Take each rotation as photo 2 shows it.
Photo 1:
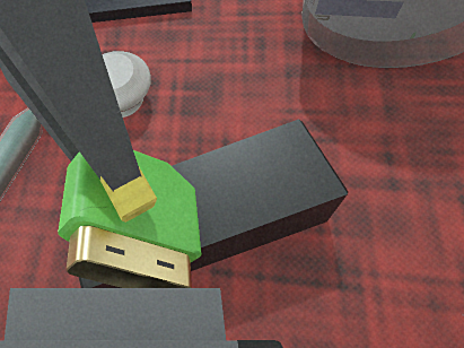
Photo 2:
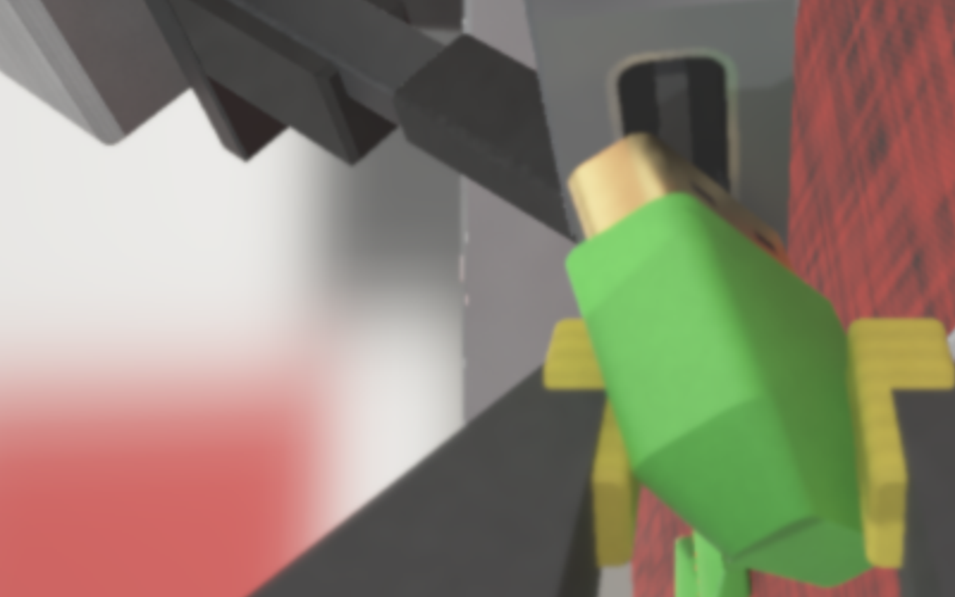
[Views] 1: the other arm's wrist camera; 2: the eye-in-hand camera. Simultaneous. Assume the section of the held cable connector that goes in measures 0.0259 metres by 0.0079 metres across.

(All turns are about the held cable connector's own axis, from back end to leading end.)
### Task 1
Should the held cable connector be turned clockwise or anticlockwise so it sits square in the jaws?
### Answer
Clockwise
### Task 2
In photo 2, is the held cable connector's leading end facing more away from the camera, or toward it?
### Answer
Away
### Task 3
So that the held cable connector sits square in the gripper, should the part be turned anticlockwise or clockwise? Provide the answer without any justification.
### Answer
Clockwise
